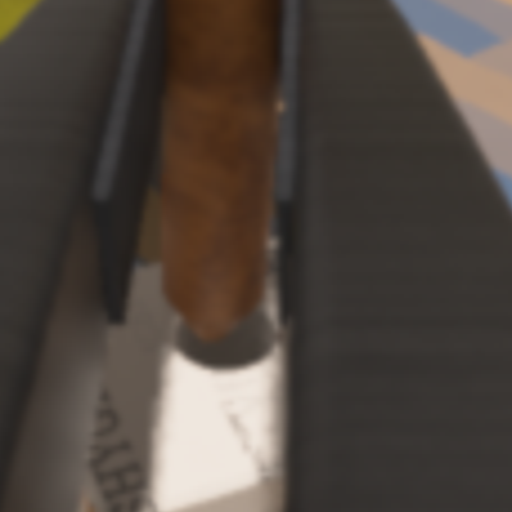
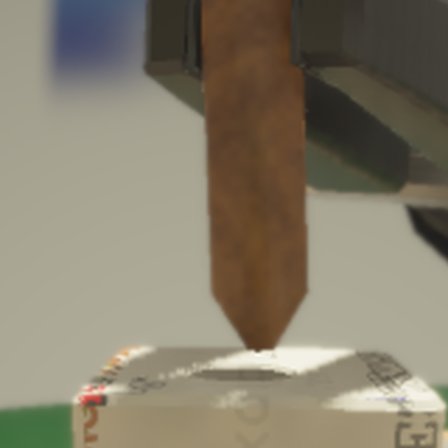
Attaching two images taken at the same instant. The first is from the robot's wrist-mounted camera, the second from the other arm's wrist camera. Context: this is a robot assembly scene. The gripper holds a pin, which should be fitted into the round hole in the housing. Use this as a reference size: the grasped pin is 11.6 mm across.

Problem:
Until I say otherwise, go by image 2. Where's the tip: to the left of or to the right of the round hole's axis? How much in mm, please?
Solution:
right, 2.4 mm
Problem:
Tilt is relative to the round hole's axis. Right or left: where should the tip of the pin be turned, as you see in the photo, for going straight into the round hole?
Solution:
left
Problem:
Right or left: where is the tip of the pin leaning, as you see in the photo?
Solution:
right
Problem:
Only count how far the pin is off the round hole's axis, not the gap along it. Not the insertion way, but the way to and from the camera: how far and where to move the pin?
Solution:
1.7 mm closer to the camera
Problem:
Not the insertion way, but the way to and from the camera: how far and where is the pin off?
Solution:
1.7 mm too far from the camera
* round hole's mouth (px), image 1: (226, 331)
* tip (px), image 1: (211, 331)
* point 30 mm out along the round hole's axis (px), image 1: (222, 123)
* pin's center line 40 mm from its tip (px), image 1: (224, 32)
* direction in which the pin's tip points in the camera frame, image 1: [-0.07, 0.77, 0.63]
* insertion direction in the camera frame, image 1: [-0.02, 0.77, 0.63]
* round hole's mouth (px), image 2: (240, 371)
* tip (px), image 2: (261, 350)
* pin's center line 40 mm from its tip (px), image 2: (251, 23)
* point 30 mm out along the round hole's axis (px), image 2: (245, 118)
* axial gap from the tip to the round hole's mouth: 2.3 mm
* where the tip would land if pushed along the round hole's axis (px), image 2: (261, 369)
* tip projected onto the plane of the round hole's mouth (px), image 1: (211, 346)
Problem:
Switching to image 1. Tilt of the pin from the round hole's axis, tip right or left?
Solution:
left
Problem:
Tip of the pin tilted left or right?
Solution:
Left
